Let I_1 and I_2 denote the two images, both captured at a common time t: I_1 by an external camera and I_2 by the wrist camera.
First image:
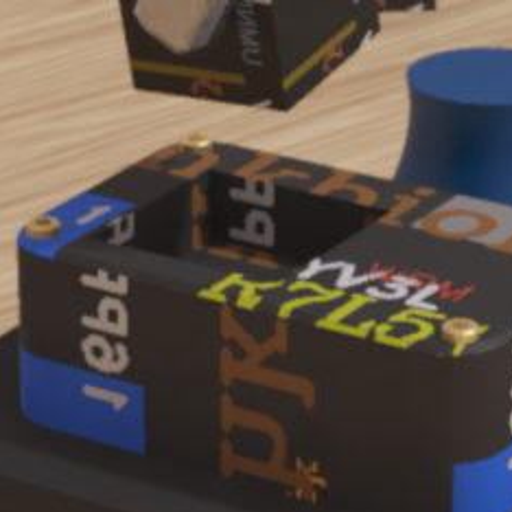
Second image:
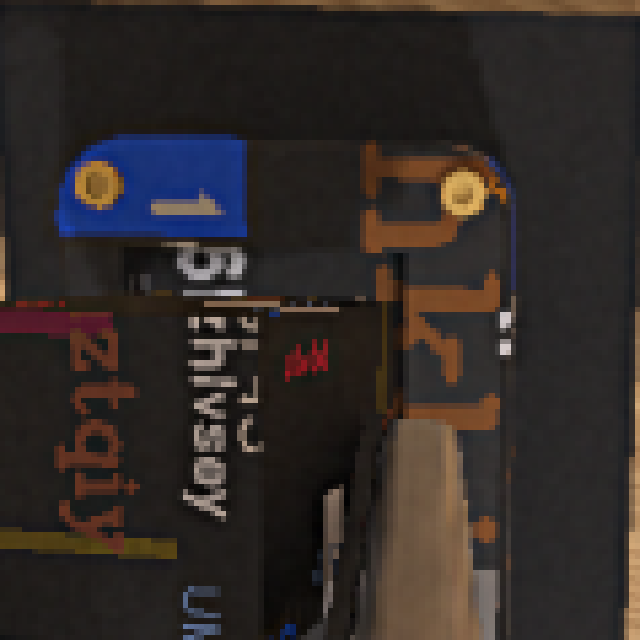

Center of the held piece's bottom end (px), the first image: (257, 61)
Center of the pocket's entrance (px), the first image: (241, 224)
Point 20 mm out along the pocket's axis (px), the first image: (242, 96)
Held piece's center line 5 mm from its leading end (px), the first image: (253, 30)
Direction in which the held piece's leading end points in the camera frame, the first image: [0.16, 0.82, 0.56]
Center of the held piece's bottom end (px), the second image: (267, 428)
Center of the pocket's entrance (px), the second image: (266, 389)
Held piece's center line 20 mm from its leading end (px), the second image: (186, 455)
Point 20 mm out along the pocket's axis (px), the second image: (230, 421)
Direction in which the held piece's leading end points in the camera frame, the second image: [0.16, -0.17, 0.97]
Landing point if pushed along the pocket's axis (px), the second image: (305, 389)
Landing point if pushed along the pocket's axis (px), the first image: (257, 214)
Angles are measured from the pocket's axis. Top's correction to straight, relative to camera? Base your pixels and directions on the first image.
6° away from the camera.
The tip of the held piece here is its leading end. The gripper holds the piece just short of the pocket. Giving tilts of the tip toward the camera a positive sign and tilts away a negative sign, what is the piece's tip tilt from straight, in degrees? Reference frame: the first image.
-6°
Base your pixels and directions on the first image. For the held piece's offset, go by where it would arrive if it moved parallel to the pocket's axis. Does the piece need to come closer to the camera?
Yes.
